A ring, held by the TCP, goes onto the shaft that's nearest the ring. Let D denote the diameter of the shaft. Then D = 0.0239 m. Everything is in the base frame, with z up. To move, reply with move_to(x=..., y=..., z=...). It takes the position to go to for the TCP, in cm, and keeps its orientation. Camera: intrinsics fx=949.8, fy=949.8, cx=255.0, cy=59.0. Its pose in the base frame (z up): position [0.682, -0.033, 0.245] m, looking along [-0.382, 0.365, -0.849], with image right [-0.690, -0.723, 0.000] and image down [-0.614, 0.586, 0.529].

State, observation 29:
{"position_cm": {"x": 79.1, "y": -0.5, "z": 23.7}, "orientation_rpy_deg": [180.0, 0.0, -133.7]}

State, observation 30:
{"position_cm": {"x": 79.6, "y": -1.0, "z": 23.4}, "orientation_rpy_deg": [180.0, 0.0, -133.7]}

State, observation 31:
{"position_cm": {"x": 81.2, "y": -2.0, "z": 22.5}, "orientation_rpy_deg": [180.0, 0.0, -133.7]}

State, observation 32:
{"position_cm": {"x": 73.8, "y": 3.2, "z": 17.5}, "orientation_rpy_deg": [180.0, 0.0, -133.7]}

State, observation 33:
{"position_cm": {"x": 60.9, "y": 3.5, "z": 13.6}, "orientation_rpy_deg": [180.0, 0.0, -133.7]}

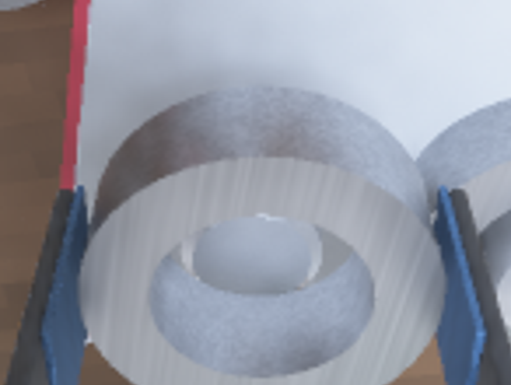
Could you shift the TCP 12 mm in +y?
move_to(x=60.9, y=4.7, z=13.6)

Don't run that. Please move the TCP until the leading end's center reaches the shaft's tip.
move_to(x=60.2, y=4.4, z=13.3)
